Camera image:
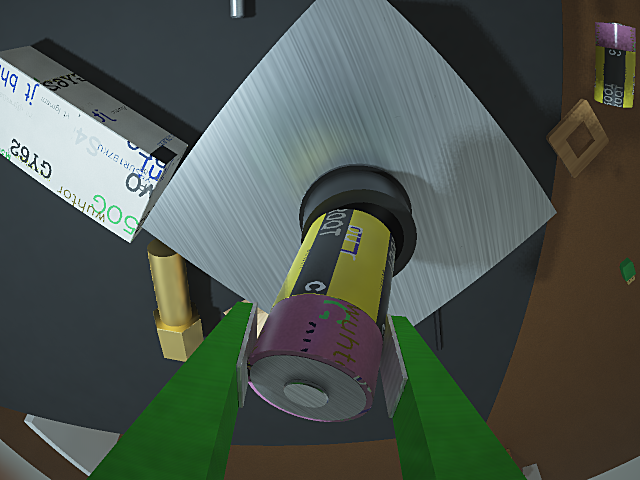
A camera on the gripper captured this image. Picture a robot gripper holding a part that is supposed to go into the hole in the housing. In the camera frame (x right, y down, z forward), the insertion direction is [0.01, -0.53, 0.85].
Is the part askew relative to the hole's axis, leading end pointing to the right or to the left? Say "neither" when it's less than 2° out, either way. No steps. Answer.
Right
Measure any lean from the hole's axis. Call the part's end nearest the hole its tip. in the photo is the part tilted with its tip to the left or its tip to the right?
right
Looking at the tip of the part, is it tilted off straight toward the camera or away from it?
Toward
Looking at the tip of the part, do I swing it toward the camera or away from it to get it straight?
Away
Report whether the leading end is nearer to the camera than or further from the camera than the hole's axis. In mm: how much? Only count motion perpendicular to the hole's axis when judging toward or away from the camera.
1 mm nearer
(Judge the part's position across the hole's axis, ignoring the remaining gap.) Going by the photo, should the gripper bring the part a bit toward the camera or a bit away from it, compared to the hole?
A bit away from the camera, 1 mm.
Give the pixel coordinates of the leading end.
(350, 247)
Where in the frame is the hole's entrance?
(359, 242)
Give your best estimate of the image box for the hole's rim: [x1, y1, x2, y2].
[314, 202, 403, 278]
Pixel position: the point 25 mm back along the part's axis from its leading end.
(336, 294)
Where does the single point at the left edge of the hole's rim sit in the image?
(315, 248)
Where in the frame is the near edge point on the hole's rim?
(354, 202)
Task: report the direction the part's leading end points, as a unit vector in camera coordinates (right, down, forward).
[0.24, -0.57, 0.79]
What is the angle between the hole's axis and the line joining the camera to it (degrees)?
33
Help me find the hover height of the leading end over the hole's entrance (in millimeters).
4
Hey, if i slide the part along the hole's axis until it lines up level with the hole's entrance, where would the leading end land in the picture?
(350, 242)
